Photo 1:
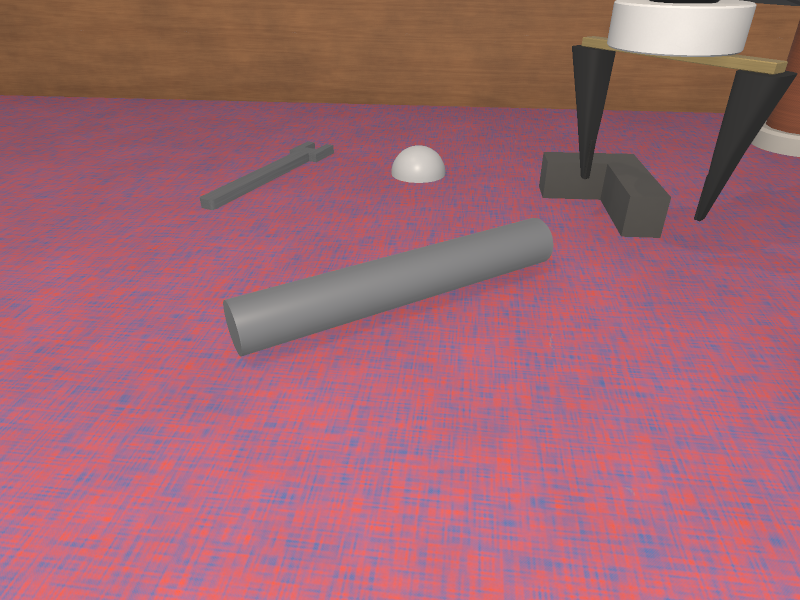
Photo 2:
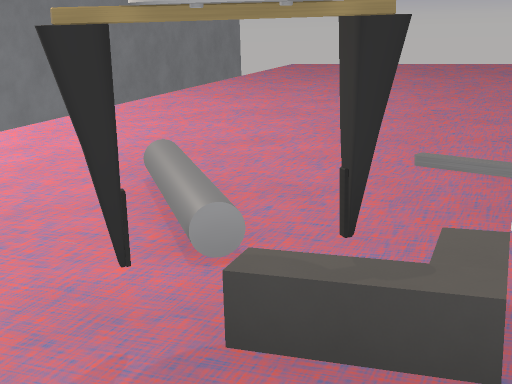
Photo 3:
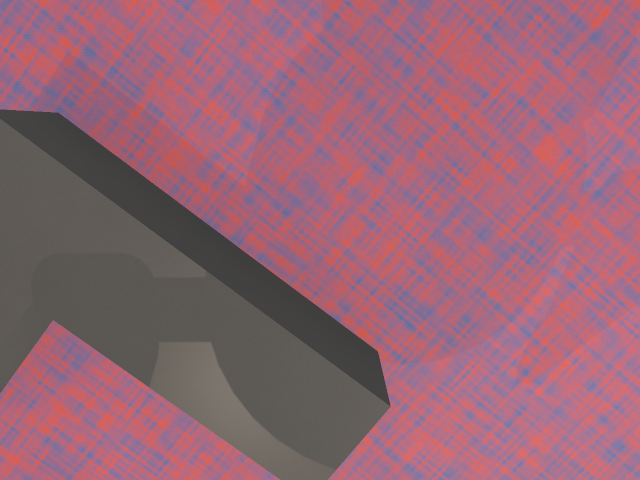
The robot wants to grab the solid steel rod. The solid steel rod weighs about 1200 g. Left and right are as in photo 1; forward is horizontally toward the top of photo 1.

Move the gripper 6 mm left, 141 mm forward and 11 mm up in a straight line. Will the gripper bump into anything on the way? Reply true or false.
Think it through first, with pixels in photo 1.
Path of the gripper's tip: (637, 197) to (577, 129)
Height above the table: 32 mm to 43 mm
Nothing is in the way.
Answer: false
